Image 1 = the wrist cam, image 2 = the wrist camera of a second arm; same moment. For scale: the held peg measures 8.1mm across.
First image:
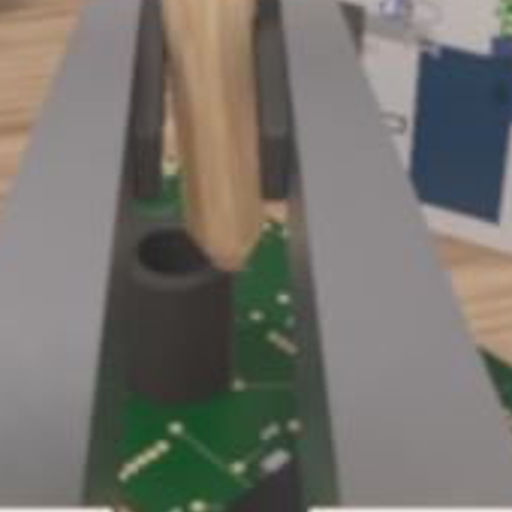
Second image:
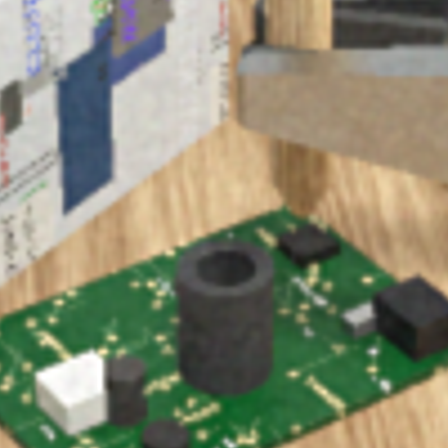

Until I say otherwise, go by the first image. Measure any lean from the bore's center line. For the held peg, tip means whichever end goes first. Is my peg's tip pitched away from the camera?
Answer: No.

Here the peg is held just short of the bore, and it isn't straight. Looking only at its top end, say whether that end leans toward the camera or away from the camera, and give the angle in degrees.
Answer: Away from the camera, 2°

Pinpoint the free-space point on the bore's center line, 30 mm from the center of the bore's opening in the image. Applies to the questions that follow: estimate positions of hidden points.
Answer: [171, 7]

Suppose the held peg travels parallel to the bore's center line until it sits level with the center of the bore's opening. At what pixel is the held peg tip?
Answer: [229, 309]

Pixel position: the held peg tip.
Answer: [229, 260]

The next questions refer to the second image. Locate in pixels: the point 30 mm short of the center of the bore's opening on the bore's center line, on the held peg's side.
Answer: [225, 66]

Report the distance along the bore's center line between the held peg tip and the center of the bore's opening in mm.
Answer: 6.3 mm

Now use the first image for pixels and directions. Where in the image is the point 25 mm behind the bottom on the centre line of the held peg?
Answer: [209, 41]

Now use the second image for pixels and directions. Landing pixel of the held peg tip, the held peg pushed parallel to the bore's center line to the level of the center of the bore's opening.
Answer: [302, 249]

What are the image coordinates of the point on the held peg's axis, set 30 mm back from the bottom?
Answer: [298, 13]

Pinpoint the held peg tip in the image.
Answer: [303, 209]

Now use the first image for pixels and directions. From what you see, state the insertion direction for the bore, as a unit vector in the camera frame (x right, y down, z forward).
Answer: [0.00, 0.87, 0.50]

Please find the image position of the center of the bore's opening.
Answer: [175, 249]

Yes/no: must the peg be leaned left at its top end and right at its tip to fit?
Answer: no

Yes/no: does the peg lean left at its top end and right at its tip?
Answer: yes

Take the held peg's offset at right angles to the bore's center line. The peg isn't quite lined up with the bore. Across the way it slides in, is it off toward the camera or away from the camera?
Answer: toward

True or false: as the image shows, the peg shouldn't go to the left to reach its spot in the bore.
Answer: False

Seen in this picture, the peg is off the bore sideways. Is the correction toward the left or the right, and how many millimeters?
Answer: Toward the left, 5.7 mm

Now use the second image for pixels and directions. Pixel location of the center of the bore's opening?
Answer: [225, 267]
